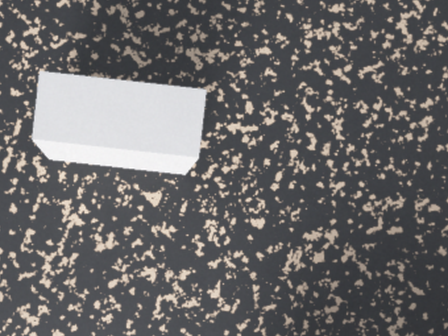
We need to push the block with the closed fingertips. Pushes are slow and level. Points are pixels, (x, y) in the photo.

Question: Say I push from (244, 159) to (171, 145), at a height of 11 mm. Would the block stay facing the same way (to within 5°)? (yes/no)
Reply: yes
